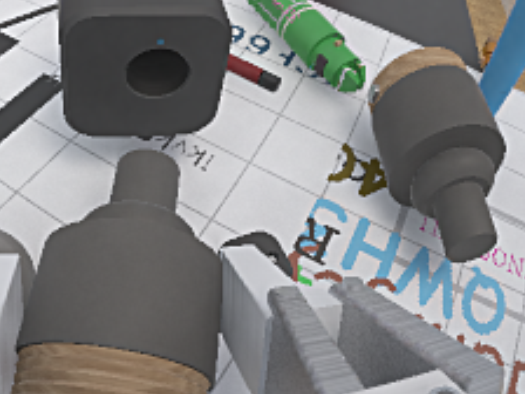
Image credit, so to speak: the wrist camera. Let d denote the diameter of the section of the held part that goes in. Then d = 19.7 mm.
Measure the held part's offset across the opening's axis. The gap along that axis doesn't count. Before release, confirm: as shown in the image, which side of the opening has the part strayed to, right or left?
Left

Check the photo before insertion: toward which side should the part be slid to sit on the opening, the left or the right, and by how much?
The right, 6.5 mm

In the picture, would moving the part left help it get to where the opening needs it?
No

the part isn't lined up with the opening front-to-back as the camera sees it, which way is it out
back, away from the camera

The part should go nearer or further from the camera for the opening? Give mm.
Nearer, 16.7 mm.

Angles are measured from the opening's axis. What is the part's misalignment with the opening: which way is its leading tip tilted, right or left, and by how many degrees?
Right, 12 degrees
